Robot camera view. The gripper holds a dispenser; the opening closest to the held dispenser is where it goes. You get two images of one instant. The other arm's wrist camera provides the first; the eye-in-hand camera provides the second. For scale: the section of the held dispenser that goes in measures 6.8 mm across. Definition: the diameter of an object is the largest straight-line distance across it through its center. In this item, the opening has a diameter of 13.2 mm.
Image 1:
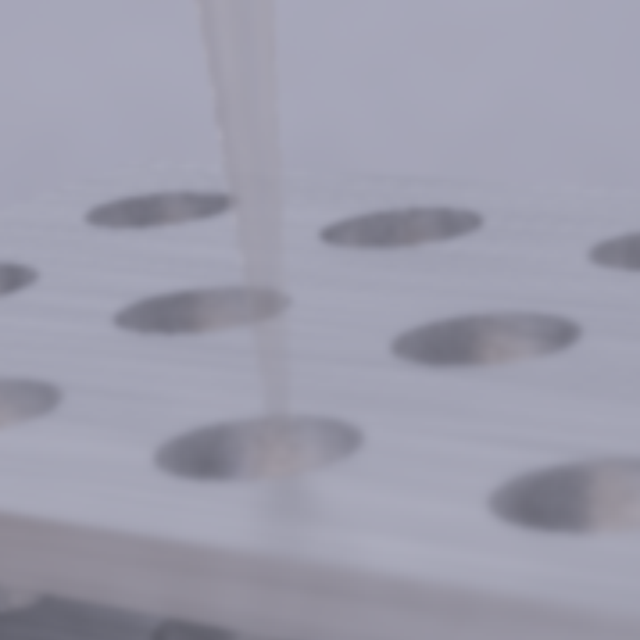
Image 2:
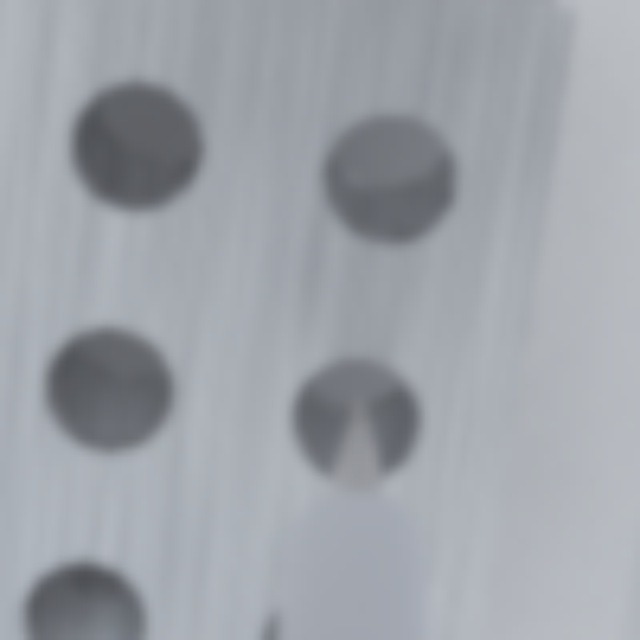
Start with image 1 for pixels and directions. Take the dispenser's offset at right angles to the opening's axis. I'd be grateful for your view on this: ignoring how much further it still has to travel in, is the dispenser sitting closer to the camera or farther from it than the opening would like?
closer
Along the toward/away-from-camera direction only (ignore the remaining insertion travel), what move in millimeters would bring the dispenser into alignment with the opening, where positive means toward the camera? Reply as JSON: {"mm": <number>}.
{"mm": -1.3}
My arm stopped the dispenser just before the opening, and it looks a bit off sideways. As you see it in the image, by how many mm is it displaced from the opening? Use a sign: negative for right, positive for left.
-1.4 mm
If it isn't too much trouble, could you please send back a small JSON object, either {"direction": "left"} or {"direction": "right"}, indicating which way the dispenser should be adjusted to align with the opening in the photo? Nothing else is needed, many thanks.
{"direction": "left"}
